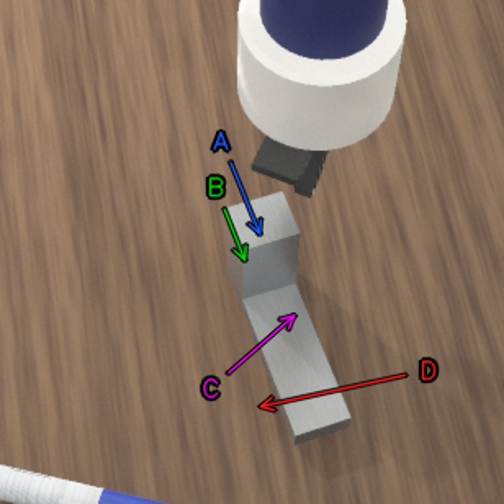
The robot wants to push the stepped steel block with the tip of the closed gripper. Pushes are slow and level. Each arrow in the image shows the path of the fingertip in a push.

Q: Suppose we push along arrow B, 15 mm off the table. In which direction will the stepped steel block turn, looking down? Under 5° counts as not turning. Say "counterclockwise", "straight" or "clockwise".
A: straight
